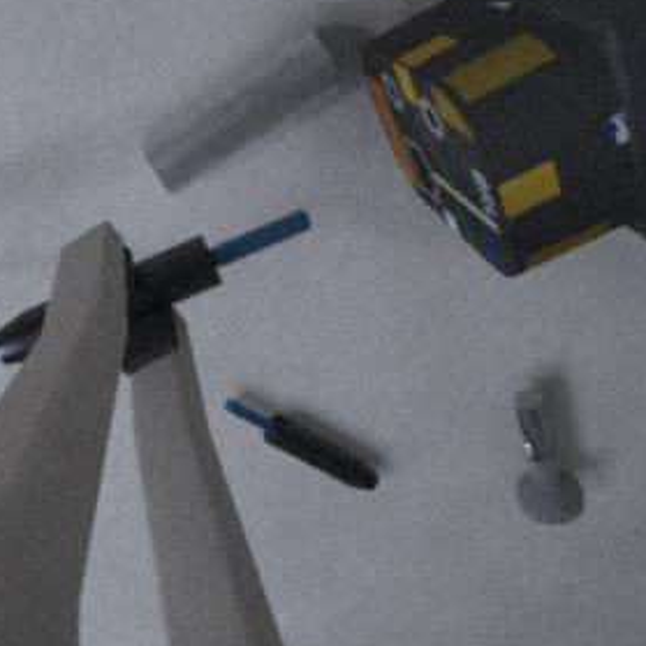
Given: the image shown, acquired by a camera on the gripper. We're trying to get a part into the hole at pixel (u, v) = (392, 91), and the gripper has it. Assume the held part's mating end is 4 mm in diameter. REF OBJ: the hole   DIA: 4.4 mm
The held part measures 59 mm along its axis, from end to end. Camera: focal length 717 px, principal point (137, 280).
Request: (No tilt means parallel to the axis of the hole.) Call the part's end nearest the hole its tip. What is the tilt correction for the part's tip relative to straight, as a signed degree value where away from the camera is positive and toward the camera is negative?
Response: -6.1°
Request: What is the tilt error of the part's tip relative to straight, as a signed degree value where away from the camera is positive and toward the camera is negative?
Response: +6.1°
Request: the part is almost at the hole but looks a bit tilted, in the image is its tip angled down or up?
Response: its tip is angled down.
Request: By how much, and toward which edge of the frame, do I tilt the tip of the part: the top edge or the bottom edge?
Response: 4.6° toward the top edge
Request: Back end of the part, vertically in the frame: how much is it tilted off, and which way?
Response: 4.6°, up
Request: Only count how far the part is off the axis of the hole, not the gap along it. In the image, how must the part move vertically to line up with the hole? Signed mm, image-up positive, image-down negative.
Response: +13.6 mm
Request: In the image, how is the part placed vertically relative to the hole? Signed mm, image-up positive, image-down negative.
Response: -13.6 mm
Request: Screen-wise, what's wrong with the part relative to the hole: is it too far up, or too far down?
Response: It's too far down on the screen.
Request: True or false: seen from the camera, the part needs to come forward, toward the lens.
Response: False
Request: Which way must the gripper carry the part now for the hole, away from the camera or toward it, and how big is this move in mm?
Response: Away from the camera, 23.9 mm.
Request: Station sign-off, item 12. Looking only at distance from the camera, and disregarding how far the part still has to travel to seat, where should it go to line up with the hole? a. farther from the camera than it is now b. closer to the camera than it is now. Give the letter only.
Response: a
